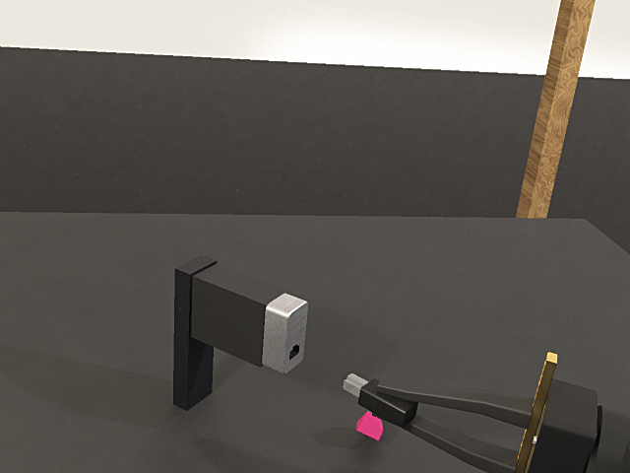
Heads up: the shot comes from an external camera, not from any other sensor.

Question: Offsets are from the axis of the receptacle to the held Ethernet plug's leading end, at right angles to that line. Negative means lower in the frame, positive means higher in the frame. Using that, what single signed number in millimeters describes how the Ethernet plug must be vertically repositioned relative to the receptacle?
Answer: +4 mm
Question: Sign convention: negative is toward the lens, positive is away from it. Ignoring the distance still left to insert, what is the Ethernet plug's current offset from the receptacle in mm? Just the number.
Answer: 5
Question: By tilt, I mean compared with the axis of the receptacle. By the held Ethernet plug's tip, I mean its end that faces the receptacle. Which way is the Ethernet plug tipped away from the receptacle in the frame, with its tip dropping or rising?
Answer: rising
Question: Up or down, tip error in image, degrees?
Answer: Up 5°
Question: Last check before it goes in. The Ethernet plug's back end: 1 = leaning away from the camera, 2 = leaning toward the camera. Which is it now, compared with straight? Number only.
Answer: 2
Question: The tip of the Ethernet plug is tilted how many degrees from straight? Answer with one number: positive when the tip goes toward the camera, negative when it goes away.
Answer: -4°
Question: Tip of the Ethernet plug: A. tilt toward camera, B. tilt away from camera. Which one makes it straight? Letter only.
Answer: A
